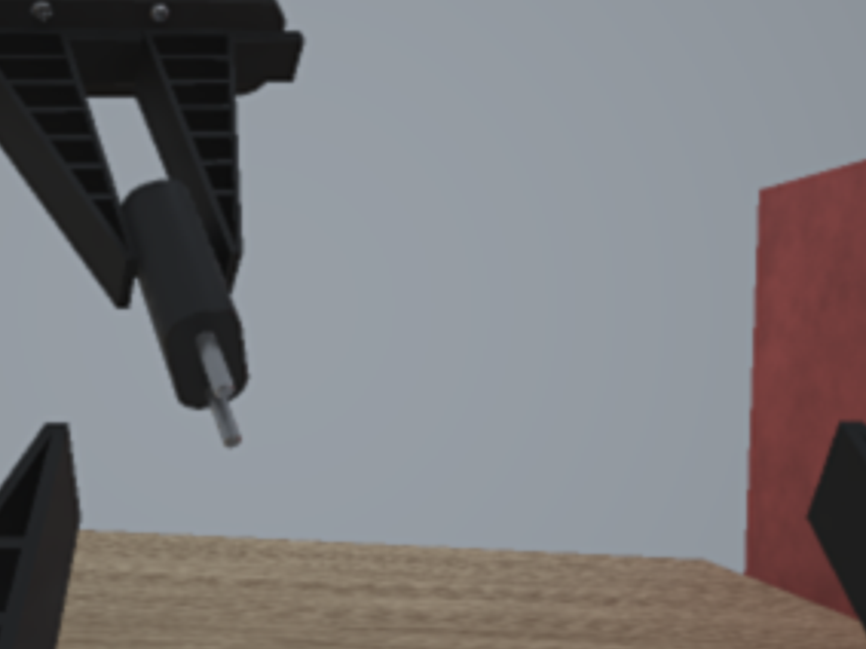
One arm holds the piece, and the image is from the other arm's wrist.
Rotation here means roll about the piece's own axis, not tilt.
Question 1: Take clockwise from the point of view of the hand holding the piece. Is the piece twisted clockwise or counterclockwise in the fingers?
clockwise
